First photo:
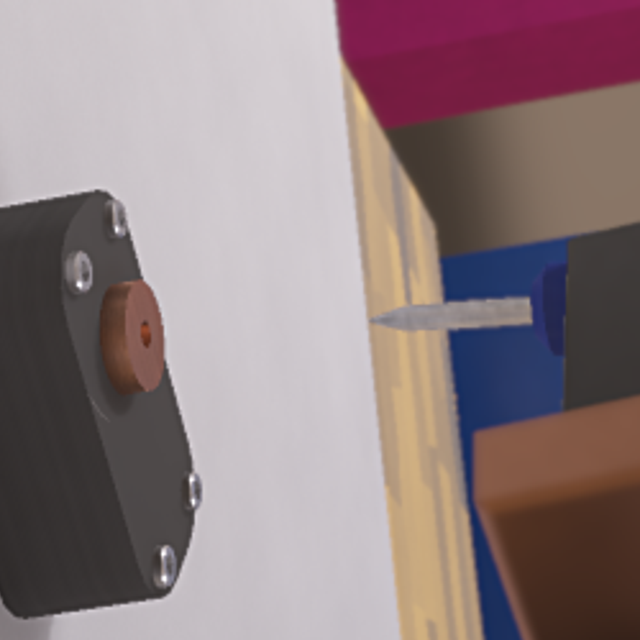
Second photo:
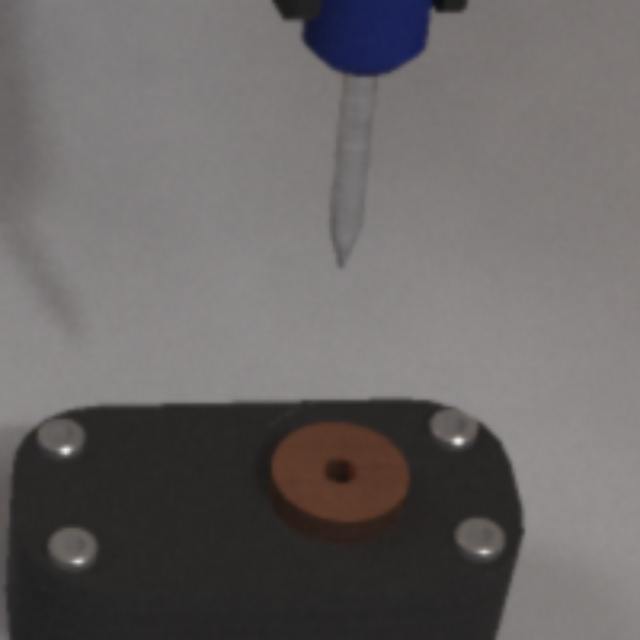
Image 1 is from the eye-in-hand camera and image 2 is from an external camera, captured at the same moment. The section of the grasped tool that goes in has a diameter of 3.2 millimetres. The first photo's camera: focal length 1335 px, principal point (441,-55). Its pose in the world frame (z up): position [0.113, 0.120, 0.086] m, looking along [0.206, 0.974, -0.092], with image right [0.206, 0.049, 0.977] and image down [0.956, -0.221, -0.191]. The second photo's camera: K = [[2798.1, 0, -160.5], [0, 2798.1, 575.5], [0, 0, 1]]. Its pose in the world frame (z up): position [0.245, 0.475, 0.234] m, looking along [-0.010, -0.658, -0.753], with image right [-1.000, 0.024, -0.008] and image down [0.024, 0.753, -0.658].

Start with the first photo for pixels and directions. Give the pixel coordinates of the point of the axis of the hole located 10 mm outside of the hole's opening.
(219,321)

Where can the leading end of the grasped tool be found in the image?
(369,320)

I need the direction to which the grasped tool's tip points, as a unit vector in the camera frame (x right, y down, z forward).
[-0.95, 0.14, 0.26]

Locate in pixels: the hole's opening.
(145,334)

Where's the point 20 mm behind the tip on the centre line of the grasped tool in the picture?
(518,311)

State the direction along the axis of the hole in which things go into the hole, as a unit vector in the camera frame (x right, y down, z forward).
[-0.98, 0.19, 0.09]

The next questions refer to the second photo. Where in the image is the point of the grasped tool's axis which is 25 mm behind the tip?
(364,32)

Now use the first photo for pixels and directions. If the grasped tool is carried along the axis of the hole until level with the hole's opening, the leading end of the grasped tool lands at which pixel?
(154,357)

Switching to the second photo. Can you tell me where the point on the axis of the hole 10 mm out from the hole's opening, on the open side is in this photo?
(352,403)

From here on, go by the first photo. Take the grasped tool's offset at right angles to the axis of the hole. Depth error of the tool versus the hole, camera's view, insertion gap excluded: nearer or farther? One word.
farther

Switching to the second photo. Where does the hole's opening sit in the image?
(340,471)

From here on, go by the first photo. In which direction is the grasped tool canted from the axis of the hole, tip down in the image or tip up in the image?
Up

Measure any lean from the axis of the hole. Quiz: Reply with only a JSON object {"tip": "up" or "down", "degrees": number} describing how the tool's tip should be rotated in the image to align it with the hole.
{"tip": "down", "degrees": 5}

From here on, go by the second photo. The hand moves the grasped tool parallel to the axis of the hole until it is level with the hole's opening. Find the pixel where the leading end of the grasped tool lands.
(305,475)

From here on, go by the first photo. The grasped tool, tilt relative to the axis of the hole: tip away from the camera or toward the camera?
Away

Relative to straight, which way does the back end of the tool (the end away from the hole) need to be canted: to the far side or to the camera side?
Far side

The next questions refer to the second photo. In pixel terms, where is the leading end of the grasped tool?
(341,268)

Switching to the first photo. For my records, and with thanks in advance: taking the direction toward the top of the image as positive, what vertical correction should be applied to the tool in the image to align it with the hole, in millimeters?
+3 mm

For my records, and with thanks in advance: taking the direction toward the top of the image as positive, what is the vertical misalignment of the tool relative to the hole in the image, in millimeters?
-3 mm

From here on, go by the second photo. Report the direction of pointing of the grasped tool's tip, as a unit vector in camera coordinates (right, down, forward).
[0.03, 0.78, 0.62]

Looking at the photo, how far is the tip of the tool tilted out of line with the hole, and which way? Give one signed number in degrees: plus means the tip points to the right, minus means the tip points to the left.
3°

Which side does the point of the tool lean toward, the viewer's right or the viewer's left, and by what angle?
The viewer's right, 3°
